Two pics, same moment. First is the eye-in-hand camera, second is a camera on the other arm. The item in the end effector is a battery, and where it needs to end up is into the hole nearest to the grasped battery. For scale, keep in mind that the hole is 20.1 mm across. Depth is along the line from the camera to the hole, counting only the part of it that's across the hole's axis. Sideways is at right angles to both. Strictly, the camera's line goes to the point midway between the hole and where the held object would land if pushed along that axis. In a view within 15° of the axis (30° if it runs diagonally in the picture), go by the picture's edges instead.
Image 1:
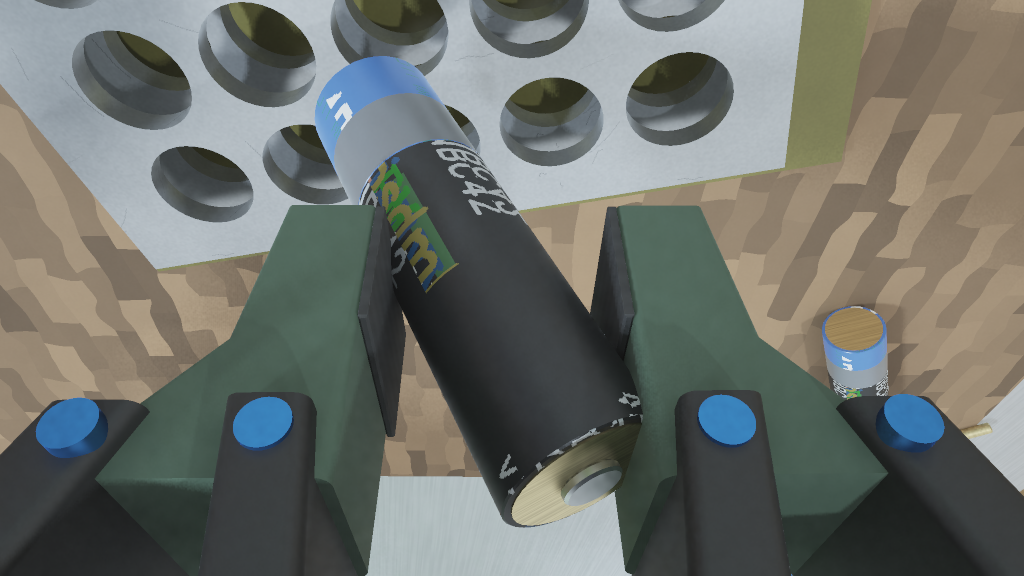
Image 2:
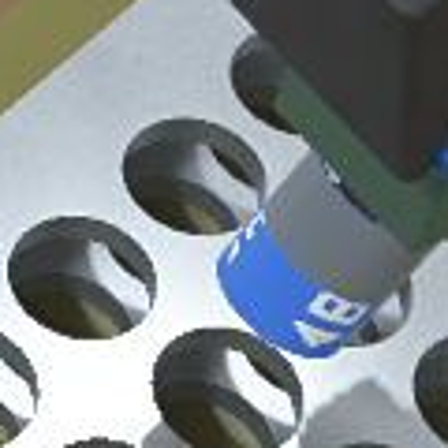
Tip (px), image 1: [374, 110]
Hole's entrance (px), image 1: [389, 31]
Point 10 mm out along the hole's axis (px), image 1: [383, 60]
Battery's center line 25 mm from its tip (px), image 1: [435, 215]
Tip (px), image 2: [278, 302]
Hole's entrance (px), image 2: [227, 391]
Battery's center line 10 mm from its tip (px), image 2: [327, 248]
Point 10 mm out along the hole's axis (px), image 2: [246, 351]
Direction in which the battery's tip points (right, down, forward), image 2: [-0.41, 0.65, 0.64]
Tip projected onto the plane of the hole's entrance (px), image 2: [232, 398]
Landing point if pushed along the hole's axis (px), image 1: [390, 37]
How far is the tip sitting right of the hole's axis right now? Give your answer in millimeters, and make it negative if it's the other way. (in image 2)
1.0
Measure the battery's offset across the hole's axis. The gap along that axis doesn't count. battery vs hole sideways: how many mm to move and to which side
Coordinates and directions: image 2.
1.0 mm, left
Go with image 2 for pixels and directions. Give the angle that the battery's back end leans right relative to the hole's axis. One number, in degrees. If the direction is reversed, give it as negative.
13.6
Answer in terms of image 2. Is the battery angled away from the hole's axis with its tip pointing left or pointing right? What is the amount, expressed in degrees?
13.6° left
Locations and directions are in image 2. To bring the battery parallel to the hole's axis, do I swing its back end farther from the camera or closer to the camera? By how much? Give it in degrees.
21.1° closer
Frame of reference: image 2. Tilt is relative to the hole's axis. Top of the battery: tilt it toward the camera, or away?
Toward
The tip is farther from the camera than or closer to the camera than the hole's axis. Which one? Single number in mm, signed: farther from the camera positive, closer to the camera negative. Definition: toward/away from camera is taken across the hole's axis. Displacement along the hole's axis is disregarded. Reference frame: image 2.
-0.6
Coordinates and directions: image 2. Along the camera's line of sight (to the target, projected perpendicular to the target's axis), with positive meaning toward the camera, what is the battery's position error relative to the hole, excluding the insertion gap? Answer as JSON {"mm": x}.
{"mm": 0.6}
